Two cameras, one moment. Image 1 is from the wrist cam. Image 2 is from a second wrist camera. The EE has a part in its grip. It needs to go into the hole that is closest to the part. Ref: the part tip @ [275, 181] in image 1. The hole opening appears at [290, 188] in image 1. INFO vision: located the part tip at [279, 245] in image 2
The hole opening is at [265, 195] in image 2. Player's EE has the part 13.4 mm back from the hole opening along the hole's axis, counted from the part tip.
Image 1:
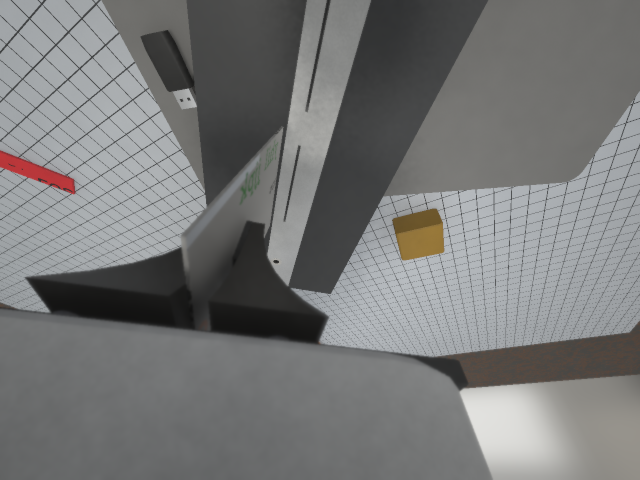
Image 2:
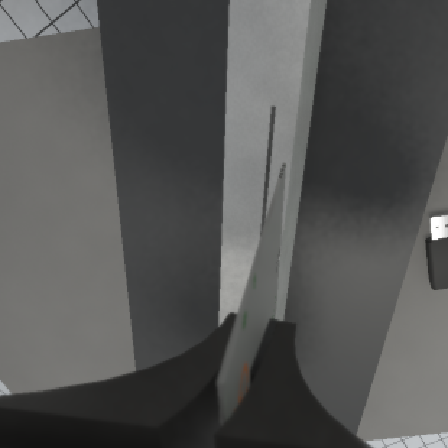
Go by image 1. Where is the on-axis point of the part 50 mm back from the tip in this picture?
[242, 238]
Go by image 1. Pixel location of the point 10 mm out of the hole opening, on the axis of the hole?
[288, 199]
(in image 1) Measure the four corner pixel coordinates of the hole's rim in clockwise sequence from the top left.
[297, 146], [300, 147], [285, 220], [283, 220]
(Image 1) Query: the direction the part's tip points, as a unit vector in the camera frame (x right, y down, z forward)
[0.09, -0.58, 0.81]
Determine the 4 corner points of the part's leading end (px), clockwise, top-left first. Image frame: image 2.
[282, 167], [285, 167], [276, 305], [274, 305]
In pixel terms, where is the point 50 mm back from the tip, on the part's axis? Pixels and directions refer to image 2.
[258, 344]
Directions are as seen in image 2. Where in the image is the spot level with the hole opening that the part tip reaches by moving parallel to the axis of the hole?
[286, 234]
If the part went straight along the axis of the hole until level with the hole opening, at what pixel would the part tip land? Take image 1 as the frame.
[278, 167]
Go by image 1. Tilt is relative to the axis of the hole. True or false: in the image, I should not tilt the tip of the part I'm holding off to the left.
False
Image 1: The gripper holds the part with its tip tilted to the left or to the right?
The tip is tilted to the right.
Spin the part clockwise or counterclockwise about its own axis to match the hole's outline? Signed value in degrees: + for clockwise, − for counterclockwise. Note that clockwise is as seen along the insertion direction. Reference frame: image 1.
2
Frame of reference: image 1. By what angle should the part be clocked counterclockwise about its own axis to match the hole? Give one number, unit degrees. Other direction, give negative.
-2
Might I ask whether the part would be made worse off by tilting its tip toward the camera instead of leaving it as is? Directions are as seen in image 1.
No
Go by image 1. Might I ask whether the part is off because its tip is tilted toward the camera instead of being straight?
No
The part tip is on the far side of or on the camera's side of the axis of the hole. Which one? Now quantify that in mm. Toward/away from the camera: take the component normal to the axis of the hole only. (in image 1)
camera's side, 11.6 mm
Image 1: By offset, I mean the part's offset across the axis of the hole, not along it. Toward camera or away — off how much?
11.6 mm toward the camera.
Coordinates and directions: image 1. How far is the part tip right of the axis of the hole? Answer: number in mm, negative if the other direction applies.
-9.0
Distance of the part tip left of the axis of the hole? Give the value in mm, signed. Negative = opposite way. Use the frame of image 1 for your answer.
9.0
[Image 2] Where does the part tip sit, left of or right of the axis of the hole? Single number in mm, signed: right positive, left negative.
5.5
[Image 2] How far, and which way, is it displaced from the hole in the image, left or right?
5.5 mm right
